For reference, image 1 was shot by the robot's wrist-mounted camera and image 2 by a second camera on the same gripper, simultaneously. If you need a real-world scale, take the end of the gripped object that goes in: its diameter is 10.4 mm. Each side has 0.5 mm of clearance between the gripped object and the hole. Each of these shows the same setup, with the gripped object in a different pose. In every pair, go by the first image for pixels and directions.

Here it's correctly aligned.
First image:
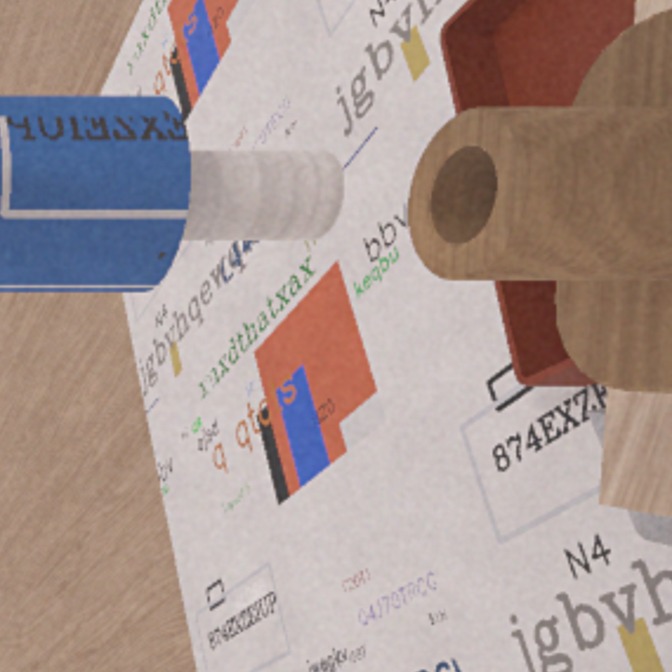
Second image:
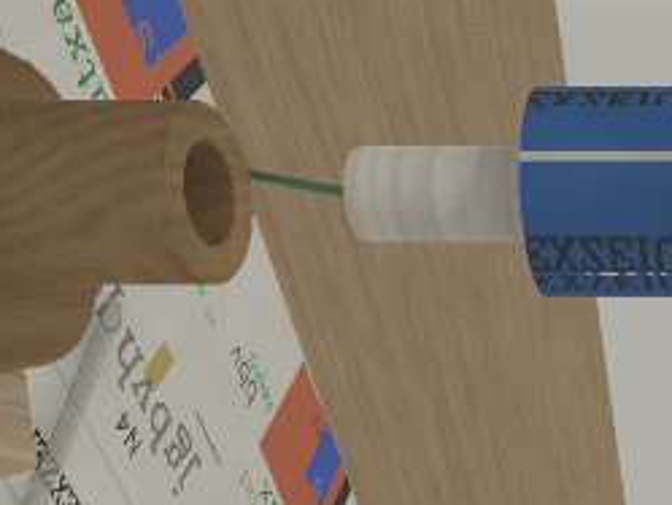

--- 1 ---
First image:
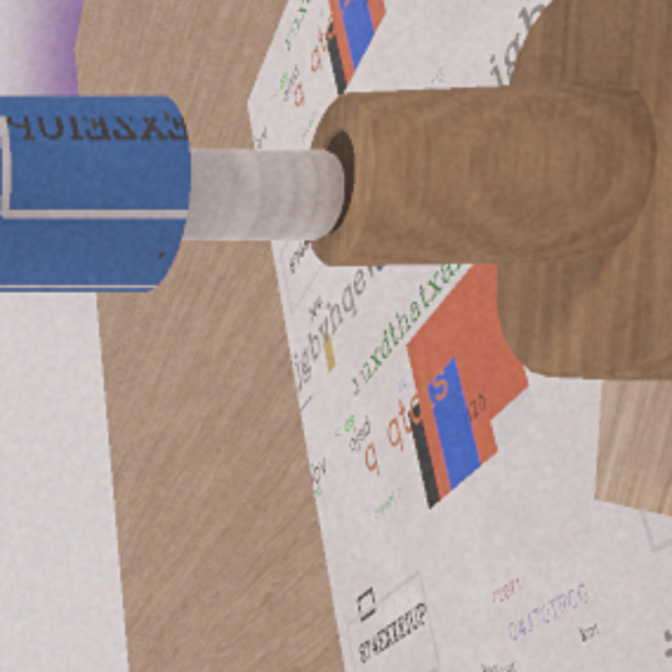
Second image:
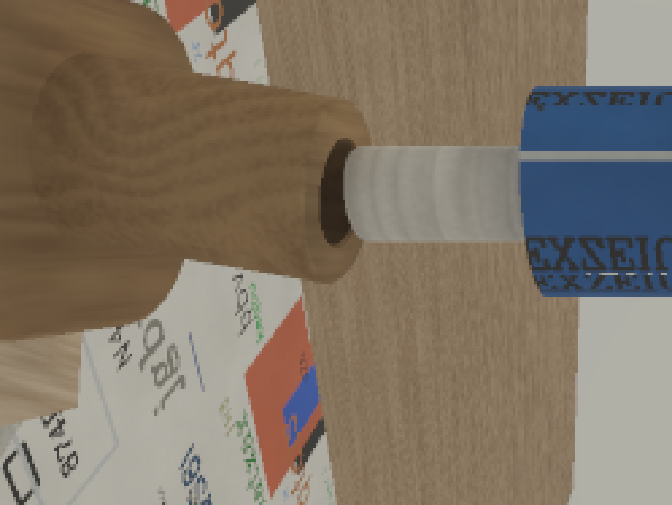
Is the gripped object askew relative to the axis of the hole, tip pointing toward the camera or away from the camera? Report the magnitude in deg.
Away, 10 deg
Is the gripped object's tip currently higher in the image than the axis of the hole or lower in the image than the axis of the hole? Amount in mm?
Lower, 1.6 mm
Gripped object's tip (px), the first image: [320, 195]
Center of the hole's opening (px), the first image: [333, 181]

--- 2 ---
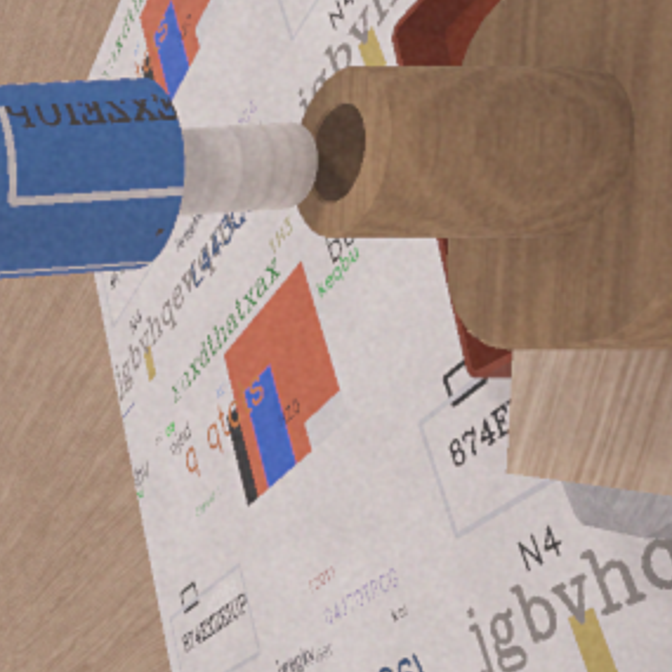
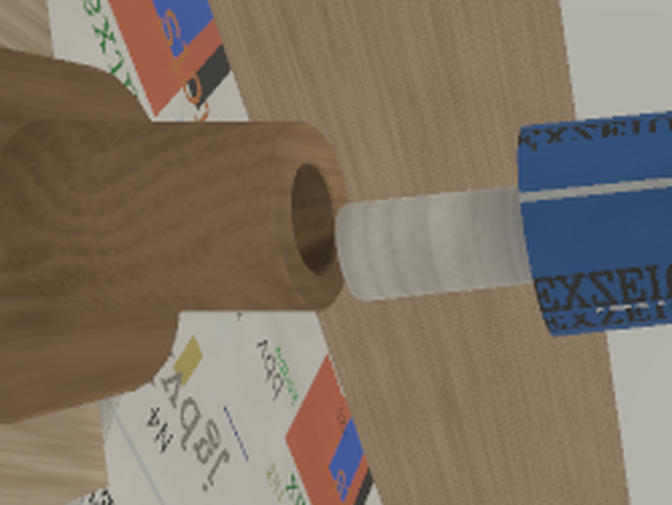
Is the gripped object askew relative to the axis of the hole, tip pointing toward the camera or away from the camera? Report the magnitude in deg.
Away, 7 deg
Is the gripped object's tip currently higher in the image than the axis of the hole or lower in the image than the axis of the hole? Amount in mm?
Lower, 1.5 mm
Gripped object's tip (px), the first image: [290, 165]
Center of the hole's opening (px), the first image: [335, 153]

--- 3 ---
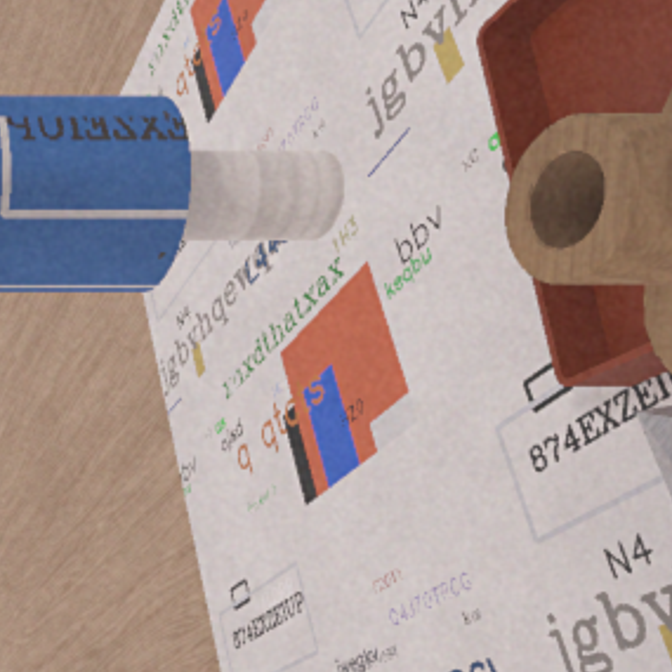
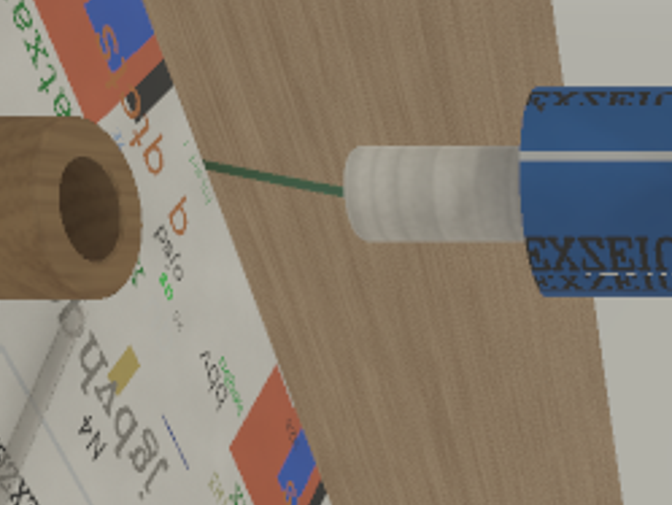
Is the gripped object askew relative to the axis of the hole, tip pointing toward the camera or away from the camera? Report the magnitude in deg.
0 deg
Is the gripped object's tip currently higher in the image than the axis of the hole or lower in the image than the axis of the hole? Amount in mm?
Higher, 0.5 mm
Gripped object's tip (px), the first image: [320, 195]
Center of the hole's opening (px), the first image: [563, 200]

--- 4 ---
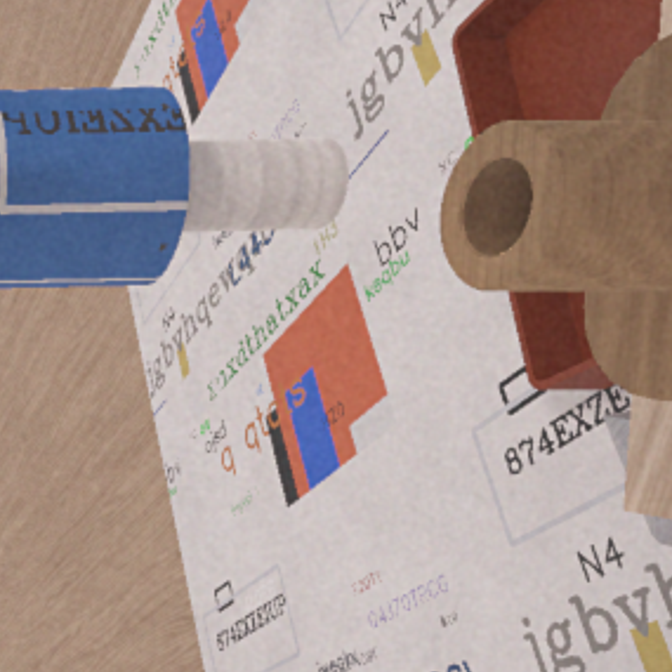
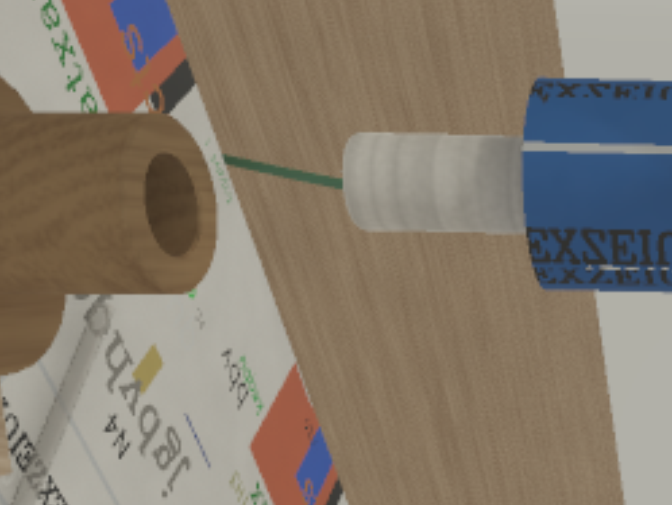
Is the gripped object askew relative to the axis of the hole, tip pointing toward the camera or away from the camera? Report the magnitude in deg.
Toward, 1 deg
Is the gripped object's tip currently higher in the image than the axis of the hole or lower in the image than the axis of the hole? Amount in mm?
Higher, 2.7 mm
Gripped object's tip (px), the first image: [324, 183]
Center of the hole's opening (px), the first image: [494, 207]
